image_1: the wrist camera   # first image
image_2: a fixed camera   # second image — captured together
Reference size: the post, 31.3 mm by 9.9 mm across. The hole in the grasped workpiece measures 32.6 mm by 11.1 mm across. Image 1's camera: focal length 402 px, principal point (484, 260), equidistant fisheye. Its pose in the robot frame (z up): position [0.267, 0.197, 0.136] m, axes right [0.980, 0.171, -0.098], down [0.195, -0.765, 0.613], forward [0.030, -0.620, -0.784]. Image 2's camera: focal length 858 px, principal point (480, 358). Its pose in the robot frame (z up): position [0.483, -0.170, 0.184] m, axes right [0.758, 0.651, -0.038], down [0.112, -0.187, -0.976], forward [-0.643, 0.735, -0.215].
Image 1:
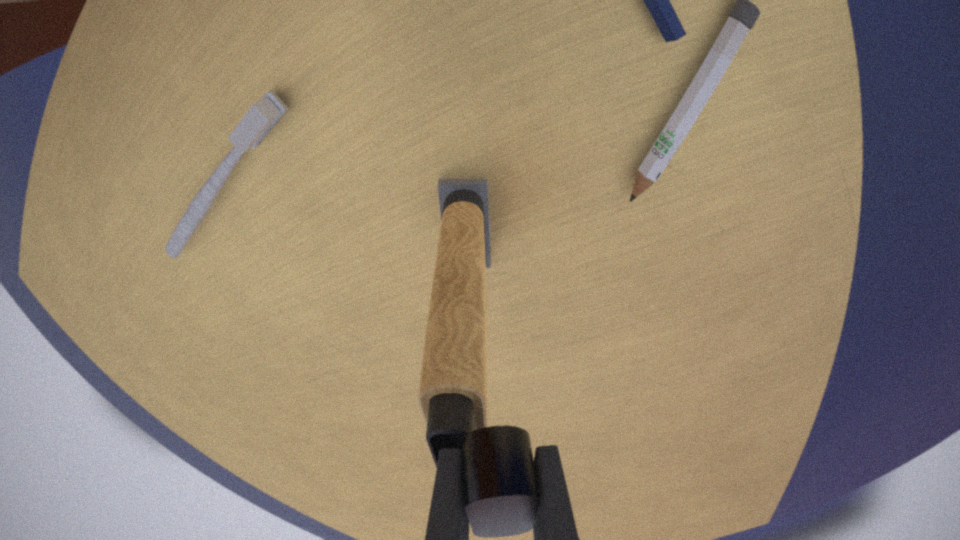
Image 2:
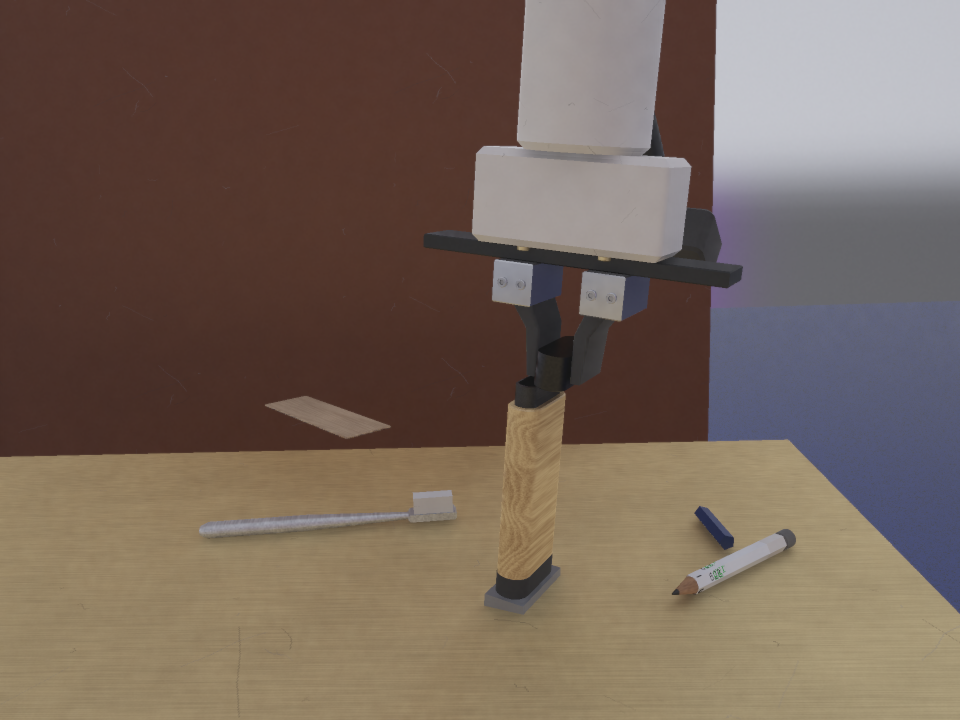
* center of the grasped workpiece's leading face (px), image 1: (496, 460)
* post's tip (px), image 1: (454, 460)
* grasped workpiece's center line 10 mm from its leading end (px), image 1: (500, 501)
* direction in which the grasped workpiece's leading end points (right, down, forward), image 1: [-0.08, -0.62, 0.78]
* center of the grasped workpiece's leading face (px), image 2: (561, 379)
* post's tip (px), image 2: (539, 377)
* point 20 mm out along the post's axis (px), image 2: (542, 331)
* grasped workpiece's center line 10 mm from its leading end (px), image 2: (565, 356)
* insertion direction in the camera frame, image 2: [-0.05, 0.96, 0.26]
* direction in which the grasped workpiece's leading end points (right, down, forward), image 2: [-0.11, 0.95, 0.31]
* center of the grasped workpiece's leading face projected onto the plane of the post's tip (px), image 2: (561, 381)
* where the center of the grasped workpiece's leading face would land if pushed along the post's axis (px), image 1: (496, 457)

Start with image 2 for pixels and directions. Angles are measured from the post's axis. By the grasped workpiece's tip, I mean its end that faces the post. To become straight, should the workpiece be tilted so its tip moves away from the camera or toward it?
It should be tilted so its tip moves toward the camera.

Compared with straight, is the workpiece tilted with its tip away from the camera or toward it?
It's tilted with its tip away from the camera.

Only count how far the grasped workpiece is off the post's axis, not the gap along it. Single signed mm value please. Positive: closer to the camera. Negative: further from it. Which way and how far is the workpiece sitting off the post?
2.5

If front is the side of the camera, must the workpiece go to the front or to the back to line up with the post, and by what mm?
To the back, 2.5 mm.

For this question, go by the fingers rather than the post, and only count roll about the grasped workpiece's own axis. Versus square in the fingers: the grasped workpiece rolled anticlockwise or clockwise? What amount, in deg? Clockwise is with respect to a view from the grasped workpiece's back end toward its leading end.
0 degrees

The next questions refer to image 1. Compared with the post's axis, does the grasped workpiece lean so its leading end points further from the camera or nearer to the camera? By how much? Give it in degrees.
nearer, 1 degree

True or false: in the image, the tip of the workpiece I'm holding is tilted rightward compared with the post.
False

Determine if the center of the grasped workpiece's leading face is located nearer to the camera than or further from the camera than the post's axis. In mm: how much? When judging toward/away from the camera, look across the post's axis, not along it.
nearer, 1.9 mm

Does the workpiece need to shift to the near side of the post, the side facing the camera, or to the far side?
far

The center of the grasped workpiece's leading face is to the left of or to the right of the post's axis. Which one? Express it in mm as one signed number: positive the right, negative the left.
+9.4

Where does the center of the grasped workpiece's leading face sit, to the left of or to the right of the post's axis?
right
